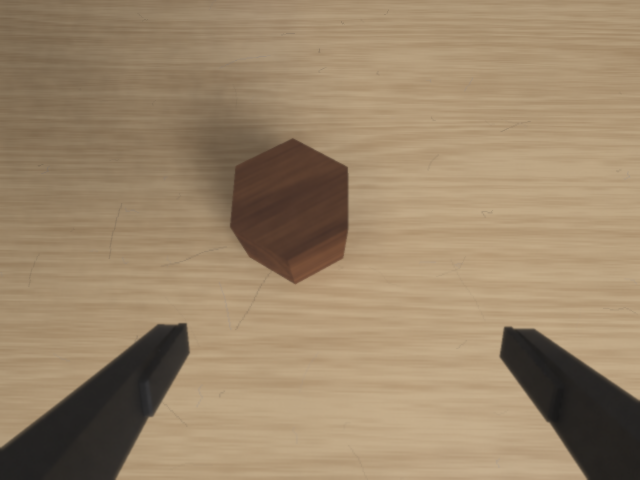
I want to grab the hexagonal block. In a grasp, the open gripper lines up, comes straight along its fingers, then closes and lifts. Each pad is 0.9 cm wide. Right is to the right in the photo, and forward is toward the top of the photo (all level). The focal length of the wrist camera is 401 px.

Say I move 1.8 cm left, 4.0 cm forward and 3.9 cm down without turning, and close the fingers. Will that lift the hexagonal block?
Yes.
